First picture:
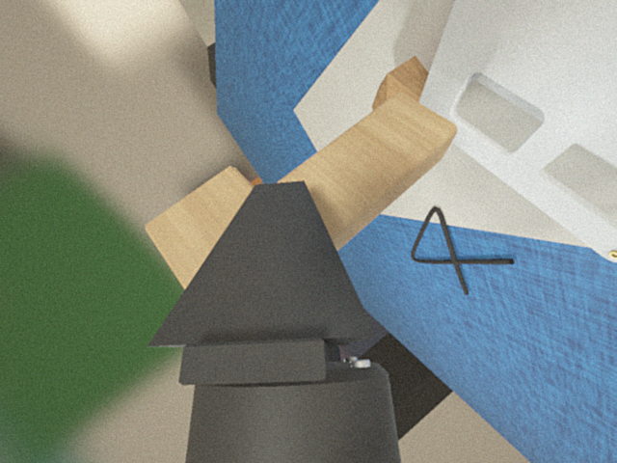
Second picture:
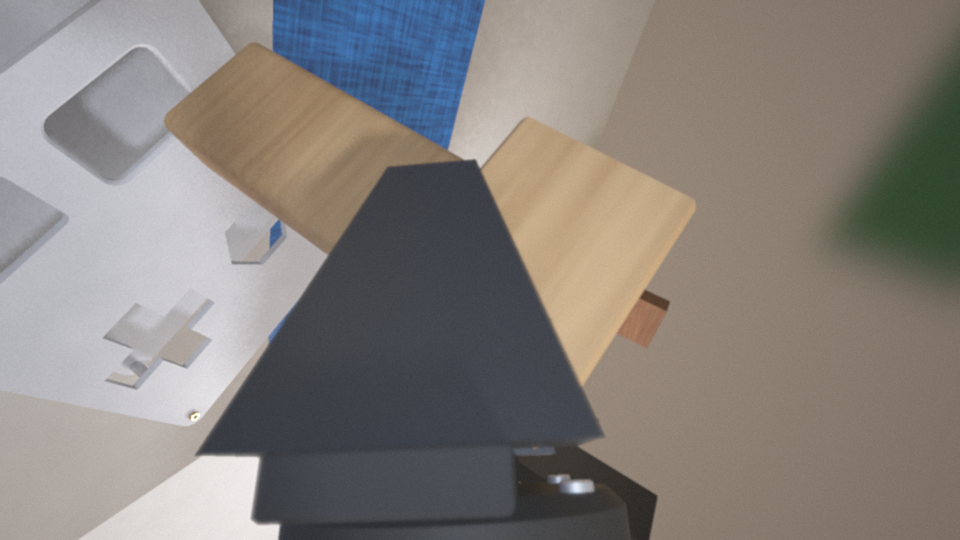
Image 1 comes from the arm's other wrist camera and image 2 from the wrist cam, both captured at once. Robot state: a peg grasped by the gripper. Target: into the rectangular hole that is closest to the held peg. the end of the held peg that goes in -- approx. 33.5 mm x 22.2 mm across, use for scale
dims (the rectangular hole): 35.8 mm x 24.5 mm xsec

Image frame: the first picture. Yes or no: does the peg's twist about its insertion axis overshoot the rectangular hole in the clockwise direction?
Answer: No

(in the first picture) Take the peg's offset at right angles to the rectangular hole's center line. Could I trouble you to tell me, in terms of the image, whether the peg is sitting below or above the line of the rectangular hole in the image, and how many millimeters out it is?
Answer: Above, 15 mm

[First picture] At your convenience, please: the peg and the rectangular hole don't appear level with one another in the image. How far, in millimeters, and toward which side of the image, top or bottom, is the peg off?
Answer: Toward the top, 15 mm

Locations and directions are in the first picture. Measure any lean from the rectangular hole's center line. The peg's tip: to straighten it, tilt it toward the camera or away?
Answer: Toward, by 5°.

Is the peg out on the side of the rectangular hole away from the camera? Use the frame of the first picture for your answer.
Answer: Yes

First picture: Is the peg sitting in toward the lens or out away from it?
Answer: out
